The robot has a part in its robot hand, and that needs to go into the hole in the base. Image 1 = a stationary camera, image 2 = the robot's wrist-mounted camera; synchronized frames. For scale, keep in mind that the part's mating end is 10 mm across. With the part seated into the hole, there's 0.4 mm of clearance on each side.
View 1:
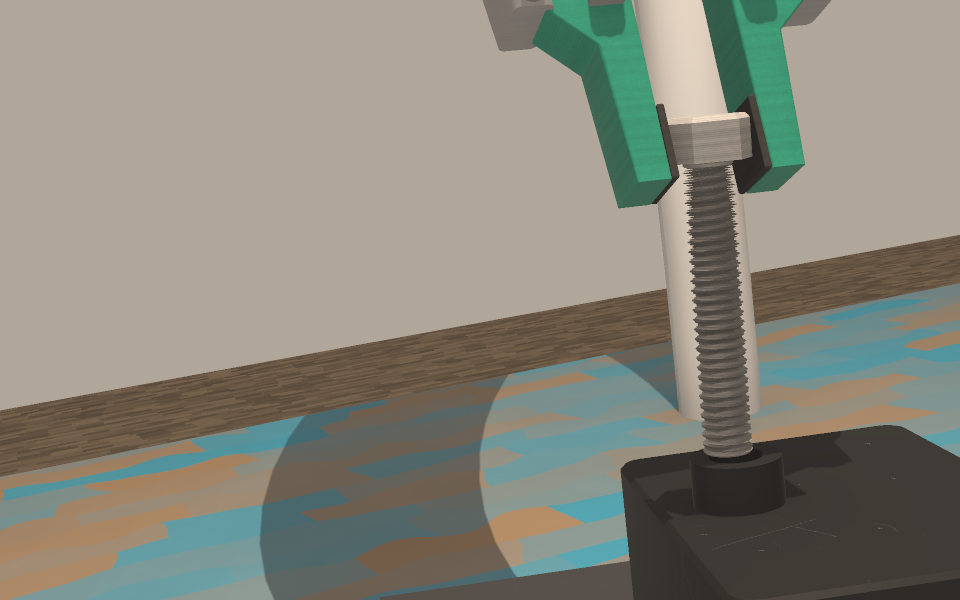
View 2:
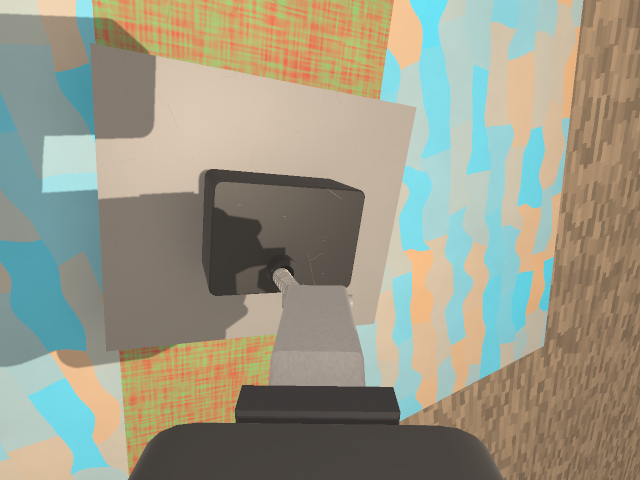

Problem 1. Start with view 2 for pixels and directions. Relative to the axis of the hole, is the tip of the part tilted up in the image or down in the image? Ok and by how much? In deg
Down, 1 degree
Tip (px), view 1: (728, 451)
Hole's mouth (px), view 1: (735, 455)
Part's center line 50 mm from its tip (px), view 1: (710, 199)
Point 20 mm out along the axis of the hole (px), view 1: (726, 355)
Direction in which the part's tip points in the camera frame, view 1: [0.10, 0.99, 0.14]
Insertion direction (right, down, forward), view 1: [0.11, 0.98, 0.14]
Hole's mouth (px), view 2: (285, 274)
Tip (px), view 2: (280, 275)
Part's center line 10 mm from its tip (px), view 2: (286, 282)
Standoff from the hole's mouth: 0 mm
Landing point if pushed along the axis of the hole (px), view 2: (280, 275)
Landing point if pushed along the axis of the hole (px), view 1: (728, 452)
